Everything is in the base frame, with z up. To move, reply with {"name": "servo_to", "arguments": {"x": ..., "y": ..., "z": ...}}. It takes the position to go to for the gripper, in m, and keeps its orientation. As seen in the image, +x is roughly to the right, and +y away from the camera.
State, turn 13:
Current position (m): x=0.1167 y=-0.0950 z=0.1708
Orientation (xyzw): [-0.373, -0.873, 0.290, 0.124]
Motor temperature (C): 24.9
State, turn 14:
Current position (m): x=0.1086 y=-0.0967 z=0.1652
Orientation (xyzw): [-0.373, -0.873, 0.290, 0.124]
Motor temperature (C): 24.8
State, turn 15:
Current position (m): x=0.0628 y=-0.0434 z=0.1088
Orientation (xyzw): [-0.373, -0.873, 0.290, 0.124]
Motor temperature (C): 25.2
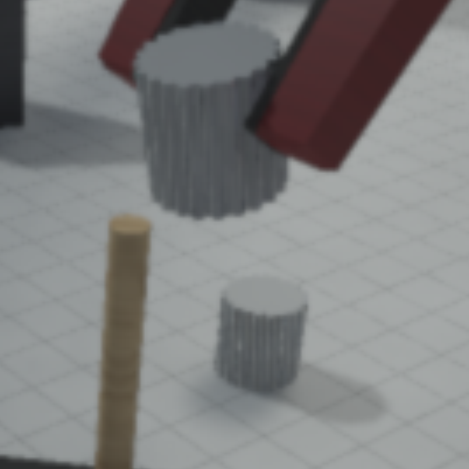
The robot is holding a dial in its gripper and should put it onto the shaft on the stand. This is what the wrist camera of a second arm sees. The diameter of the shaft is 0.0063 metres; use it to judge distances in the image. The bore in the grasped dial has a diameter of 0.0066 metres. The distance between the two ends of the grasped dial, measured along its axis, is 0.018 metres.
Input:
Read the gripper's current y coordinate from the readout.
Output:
-0.0434 m

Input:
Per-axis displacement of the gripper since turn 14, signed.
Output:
x=-0.0458 y=0.0533 z=-0.0564
